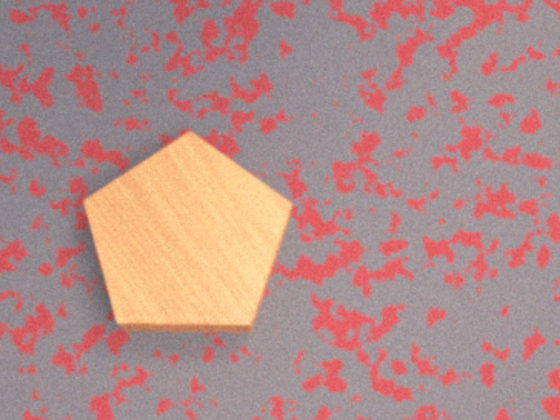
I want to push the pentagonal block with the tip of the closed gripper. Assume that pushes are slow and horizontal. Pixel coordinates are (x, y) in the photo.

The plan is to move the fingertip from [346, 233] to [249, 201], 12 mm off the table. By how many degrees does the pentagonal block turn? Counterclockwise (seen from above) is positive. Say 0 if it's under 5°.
22
